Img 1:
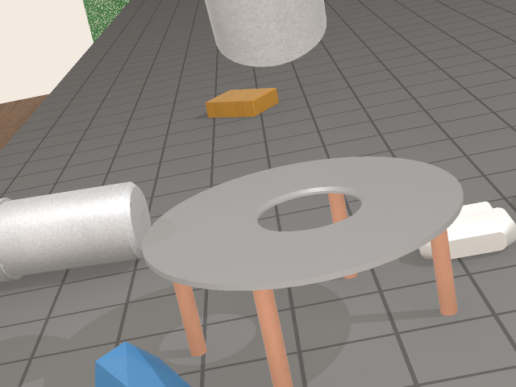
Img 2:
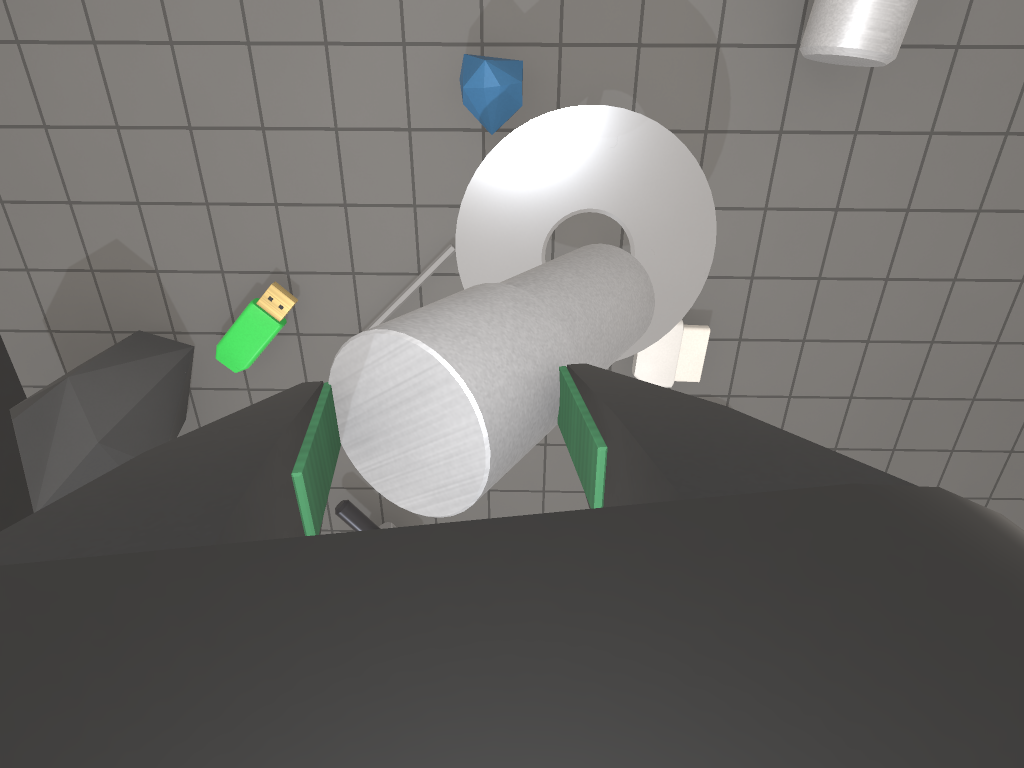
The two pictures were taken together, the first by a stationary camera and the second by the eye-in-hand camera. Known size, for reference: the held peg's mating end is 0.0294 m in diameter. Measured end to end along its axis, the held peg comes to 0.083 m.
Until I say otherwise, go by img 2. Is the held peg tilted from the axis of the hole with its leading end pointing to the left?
No
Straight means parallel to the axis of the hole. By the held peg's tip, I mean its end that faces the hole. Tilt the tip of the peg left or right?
Left
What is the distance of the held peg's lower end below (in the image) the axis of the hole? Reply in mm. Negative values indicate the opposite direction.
-1
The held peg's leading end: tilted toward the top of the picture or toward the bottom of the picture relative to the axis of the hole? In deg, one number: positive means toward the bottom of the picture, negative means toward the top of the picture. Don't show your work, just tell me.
+1
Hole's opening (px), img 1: (308, 207)
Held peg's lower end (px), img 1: (271, 34)
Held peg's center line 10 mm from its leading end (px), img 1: (265, 3)
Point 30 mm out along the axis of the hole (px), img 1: (289, 105)
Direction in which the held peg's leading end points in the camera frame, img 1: [0.17, 0.65, 0.74]
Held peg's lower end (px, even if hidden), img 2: (603, 297)
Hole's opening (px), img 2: (588, 256)
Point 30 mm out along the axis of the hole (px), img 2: (597, 281)
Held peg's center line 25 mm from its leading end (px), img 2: (563, 323)
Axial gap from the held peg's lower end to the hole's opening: 50 mm
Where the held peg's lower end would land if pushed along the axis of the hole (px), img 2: (585, 253)
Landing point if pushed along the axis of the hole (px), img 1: (304, 209)
